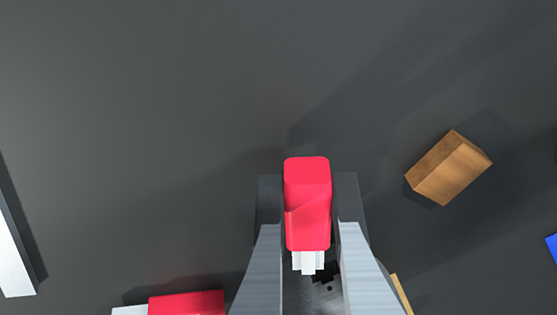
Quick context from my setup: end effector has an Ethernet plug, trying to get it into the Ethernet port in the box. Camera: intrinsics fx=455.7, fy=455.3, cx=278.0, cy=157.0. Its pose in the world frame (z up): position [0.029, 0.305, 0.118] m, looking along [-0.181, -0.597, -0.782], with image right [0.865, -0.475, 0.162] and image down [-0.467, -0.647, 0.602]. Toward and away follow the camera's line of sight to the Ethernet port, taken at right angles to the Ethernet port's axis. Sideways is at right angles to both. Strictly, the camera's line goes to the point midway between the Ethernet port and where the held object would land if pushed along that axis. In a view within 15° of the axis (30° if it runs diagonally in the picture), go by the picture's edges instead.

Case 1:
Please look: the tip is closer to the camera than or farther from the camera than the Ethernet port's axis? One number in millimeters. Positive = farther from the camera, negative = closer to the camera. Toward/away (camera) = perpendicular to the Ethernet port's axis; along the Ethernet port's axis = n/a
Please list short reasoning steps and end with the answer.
Tip at (307, 262), Ethernet port at (324, 271)
Gap along the axis ≈ 10.8 mm
Pushed straight in, it lands at (317, 277)
Its miss has a component of 1.7 px closer to the camera
Scale that way ≈ 2.08 px/mm
Offset = 1.7 / 2.08 = 0.8 mm
Final answer: -0.8

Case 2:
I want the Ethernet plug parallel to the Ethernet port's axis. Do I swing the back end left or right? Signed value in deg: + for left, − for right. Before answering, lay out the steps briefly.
Tip at (307, 262)
30 mm back along its center line: (307, 207)
If it were straight, that would be at (276, 214)
The difference has a component of 29.6 px right
At about 2.95 px/mm, that's 29.6 / 2.95 = 10.0 mm
Its back end leans asin(10.0 / 30) = 19° that way, so its tip points left
Final answer: 19

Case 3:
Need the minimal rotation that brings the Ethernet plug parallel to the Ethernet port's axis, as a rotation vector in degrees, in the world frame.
[-2, 0, 20]

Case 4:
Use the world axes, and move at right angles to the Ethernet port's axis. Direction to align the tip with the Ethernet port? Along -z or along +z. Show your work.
Move right ≈ 3.7 mm, along [0.97, -0.09, -0.23]
Move farther from the camera ≈ 0.8 mm, along [-0.23, 0.02, -0.97]
z: 3.7 × -0.23 + 0.8 × -0.97 = -1.6 mm
Final answer: -z

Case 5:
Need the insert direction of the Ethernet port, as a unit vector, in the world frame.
[-0.09, -1.00, 0.00]

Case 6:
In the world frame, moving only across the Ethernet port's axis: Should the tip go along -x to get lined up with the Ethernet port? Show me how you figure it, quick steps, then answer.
Move right ≈ 3.7 mm, along [0.97, -0.09, -0.23]
Move farther from the camera ≈ 0.8 mm, along [-0.23, 0.02, -0.97]
x: 3.7 × 0.97 + 0.8 × -0.23 = 3.4 mm
Final answer: No

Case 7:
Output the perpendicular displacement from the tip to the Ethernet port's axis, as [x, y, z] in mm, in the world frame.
[3.4, -0.3, -1.7]

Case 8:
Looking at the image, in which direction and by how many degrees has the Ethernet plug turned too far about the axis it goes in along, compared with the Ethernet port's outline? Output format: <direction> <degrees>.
clockwise 10

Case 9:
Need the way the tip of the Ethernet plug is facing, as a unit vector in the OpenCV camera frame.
[0.05, 0.77, 0.64]

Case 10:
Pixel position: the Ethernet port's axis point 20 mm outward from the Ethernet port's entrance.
(306, 242)
